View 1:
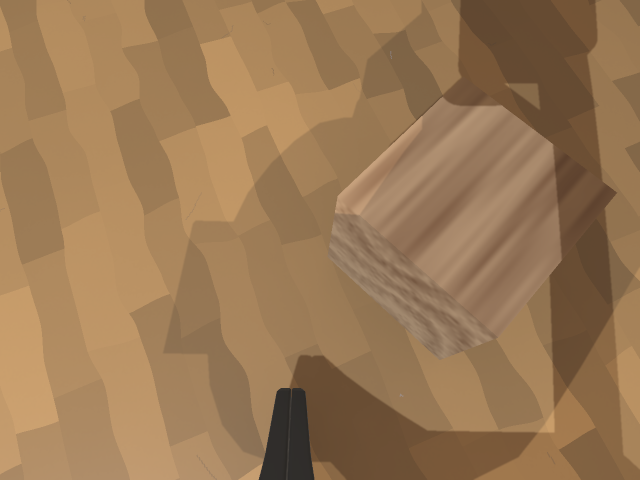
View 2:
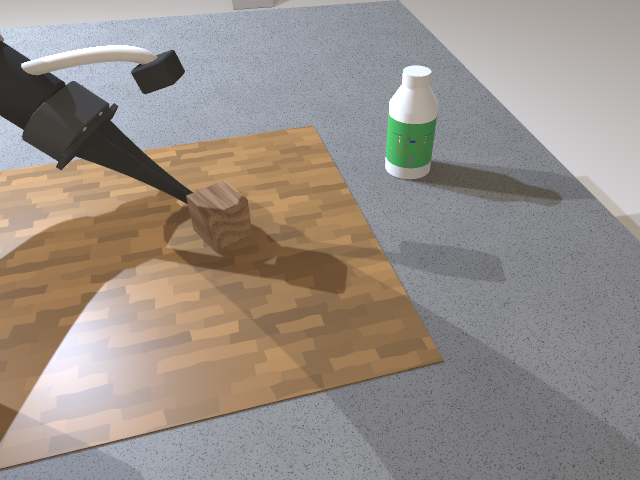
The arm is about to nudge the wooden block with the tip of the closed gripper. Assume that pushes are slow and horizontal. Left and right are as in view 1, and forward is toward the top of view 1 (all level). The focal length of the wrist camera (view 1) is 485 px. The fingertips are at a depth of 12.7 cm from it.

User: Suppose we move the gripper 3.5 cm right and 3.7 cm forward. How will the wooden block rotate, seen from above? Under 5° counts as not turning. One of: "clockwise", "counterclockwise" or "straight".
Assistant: straight

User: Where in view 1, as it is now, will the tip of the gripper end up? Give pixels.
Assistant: [415, 266]
